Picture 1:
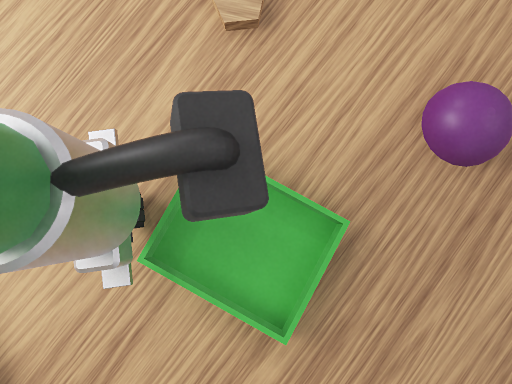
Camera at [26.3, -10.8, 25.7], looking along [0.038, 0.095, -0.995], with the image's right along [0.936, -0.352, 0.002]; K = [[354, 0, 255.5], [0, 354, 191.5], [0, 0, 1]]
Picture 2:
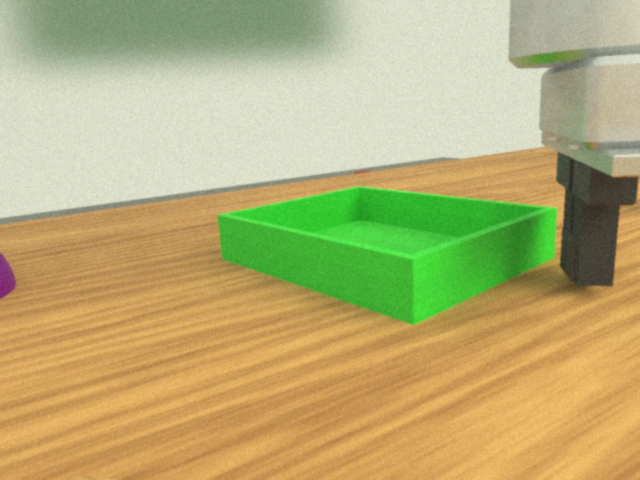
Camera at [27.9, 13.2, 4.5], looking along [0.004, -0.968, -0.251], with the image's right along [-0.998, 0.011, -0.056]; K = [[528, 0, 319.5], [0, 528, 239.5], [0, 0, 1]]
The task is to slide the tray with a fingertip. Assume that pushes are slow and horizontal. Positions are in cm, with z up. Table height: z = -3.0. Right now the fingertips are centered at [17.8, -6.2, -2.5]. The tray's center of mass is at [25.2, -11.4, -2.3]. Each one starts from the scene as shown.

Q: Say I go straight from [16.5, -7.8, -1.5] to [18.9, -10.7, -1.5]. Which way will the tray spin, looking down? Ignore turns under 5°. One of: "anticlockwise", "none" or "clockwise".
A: anticlockwise

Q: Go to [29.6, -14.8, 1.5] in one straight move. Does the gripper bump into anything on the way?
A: Yes.

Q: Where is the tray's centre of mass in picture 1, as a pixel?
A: [244, 240]

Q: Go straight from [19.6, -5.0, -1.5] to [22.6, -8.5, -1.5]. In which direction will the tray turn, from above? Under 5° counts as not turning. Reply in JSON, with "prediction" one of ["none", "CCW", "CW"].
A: {"prediction": "none"}

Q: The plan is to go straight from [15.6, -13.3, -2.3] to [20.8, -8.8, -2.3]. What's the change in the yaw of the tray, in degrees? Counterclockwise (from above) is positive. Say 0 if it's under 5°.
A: -25

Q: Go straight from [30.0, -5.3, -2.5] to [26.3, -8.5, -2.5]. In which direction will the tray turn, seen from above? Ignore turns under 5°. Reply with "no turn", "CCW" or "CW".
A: CCW
